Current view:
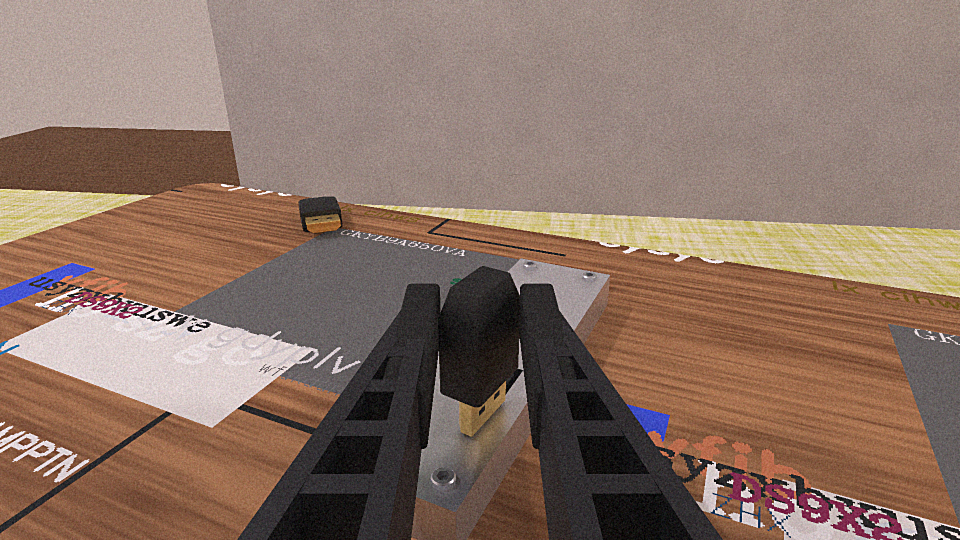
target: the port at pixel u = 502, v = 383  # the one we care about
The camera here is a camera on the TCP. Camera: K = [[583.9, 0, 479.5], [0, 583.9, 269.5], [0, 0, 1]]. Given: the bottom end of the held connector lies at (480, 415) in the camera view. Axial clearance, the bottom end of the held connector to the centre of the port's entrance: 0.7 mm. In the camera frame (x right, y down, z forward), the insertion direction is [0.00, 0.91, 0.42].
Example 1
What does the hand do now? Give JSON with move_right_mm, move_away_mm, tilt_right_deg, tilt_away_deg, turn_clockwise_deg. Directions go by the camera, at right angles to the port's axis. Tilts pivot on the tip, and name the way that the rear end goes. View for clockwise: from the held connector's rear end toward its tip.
{"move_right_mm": 4.9, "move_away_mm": 12.4, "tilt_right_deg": 0, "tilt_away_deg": 1, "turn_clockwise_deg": -6}
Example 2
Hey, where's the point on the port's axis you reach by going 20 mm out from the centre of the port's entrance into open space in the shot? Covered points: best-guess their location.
(503, 308)
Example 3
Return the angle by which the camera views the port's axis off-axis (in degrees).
54
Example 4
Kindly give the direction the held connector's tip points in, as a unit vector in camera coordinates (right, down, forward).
[0.00, 0.90, 0.43]
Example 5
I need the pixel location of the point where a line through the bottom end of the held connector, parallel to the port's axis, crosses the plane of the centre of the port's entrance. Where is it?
(480, 417)
